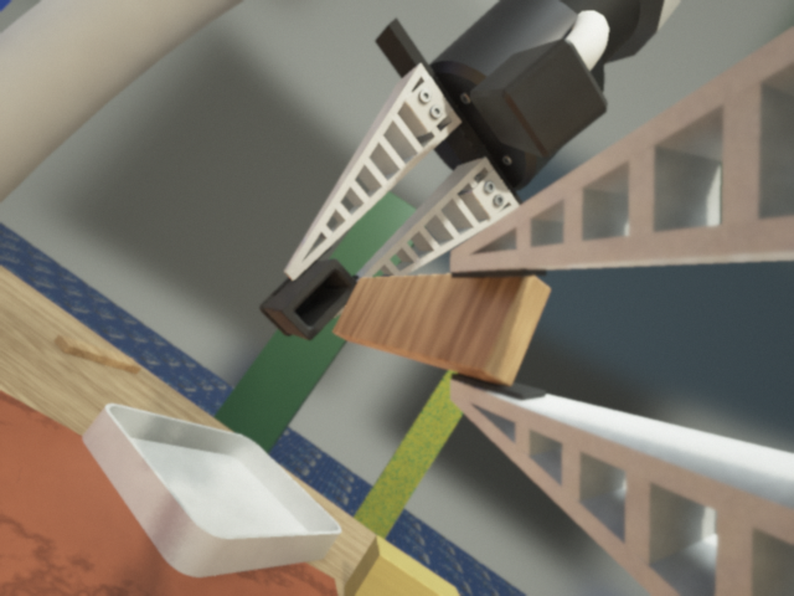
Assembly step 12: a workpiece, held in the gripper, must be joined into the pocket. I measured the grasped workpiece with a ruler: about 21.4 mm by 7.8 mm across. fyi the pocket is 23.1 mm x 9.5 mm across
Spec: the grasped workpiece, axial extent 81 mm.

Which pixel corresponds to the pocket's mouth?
(323, 299)
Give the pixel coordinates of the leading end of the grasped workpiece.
(355, 309)
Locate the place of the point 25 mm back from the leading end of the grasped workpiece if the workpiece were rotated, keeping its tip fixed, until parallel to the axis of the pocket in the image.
(387, 313)
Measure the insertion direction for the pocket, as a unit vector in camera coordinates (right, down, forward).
[-0.47, -0.02, 0.88]
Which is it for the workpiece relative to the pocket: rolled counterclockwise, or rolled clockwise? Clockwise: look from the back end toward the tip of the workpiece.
Counterclockwise
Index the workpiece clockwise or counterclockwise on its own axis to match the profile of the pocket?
Clockwise
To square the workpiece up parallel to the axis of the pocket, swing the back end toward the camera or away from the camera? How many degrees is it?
0 degrees
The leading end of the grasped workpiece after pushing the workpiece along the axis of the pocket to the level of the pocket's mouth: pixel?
(331, 306)
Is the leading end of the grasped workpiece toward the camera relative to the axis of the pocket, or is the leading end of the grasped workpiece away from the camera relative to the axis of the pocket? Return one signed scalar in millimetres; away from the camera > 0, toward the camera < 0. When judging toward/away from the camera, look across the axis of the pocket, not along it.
4
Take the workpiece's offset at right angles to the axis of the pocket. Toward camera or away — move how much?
4 mm toward the camera.
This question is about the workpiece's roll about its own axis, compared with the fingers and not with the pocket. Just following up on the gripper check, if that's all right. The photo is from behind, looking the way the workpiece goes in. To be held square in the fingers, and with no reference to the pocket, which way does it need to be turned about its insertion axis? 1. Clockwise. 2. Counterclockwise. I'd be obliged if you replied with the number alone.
2
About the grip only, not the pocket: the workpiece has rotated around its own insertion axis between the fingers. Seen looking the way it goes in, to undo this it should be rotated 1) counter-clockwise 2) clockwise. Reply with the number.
1
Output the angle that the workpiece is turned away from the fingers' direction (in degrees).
0
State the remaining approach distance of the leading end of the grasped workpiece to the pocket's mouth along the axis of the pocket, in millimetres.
25 mm
